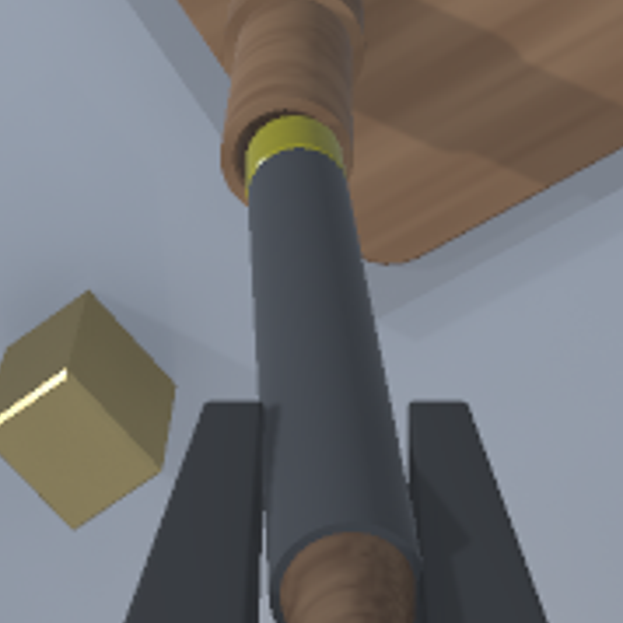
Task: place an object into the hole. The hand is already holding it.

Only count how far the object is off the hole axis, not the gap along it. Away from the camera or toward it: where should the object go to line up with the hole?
Away from it
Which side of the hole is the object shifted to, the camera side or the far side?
The camera side, 1 mm.
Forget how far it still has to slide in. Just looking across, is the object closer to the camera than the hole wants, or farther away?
closer
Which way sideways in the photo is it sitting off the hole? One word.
right
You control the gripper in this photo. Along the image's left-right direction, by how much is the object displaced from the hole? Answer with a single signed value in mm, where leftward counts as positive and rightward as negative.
-1 mm
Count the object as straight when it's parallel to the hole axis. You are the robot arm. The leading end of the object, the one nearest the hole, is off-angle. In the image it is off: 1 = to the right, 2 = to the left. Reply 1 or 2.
2
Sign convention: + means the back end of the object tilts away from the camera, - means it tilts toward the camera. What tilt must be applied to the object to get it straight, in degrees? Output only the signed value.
+4
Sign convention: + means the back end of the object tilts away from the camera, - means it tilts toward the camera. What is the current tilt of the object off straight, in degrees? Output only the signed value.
-4
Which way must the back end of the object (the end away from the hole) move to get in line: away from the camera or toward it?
Away from the camera
